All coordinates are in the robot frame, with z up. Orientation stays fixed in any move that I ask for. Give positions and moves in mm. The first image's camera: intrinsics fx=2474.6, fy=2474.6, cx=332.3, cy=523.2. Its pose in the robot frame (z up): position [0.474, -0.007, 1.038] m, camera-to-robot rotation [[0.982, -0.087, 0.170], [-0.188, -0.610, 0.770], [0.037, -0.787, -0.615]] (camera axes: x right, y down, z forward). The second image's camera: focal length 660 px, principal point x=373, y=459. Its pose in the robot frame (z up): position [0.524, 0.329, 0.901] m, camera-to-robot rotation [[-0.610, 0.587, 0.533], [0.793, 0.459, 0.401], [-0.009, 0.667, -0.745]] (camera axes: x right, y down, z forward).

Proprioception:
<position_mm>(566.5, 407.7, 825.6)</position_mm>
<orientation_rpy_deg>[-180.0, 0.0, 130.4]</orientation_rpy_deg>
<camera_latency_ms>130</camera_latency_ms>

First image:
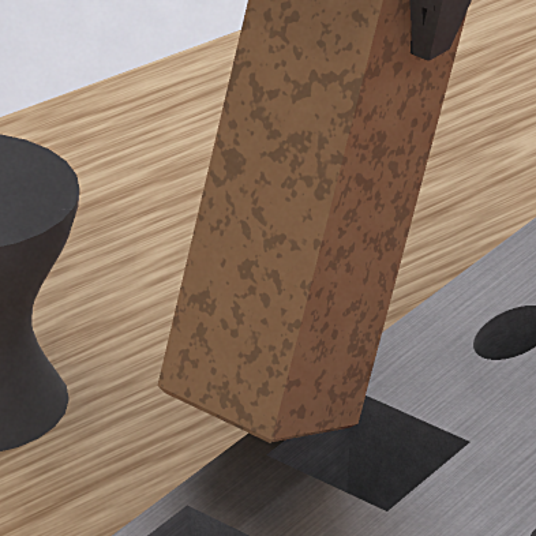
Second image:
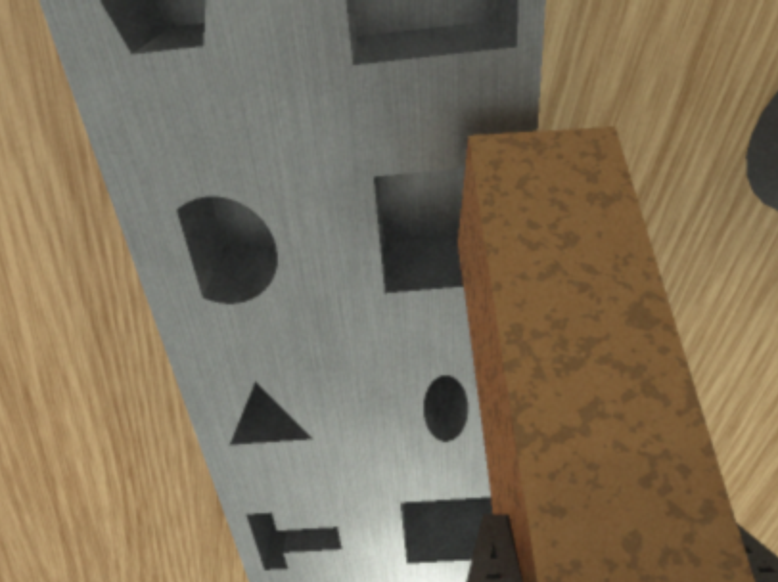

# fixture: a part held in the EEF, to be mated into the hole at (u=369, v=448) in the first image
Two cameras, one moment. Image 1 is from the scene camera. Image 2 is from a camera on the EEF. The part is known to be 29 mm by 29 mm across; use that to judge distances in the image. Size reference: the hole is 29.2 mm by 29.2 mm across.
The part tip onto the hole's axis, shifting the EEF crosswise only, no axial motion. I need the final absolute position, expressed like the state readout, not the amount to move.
(588.2, 401.7, 825.6)
